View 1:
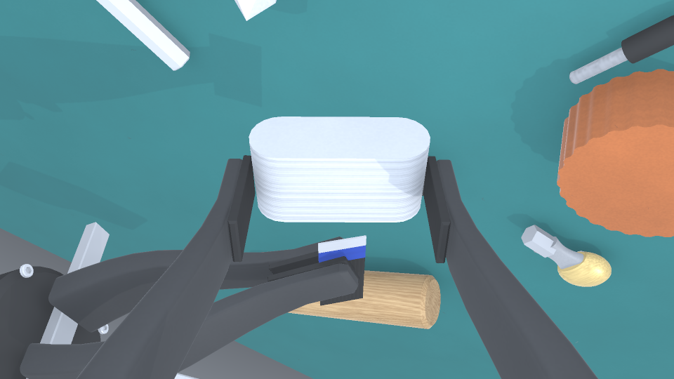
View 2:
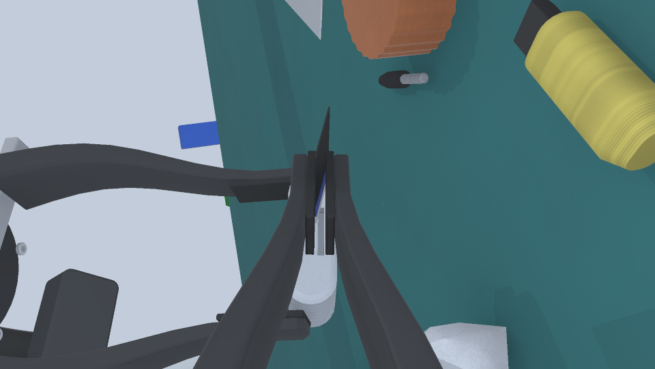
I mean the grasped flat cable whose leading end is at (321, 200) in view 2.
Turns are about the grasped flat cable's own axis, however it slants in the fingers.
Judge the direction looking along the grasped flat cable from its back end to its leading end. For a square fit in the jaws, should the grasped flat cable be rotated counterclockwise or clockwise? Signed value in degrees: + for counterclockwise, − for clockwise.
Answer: 12
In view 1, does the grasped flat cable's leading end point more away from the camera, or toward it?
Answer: Toward
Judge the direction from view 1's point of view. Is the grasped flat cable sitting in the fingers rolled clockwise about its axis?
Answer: No
